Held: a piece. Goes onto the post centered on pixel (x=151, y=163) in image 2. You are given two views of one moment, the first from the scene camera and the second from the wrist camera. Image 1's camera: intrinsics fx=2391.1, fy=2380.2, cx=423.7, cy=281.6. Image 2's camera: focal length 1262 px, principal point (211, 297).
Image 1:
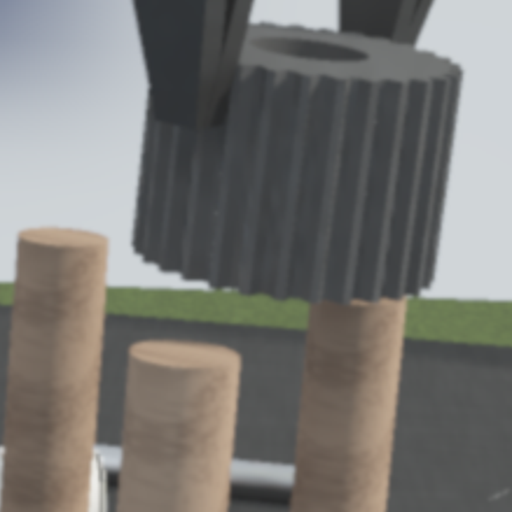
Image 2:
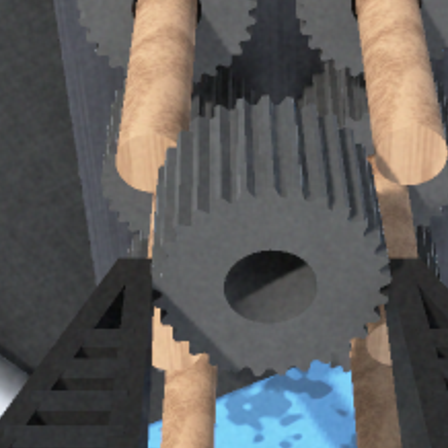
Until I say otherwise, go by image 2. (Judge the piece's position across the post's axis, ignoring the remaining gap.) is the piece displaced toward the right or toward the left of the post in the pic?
toward the right
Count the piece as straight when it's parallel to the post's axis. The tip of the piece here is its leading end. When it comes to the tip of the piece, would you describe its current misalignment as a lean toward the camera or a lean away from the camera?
Away
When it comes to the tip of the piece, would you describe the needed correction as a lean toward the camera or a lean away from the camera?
Toward
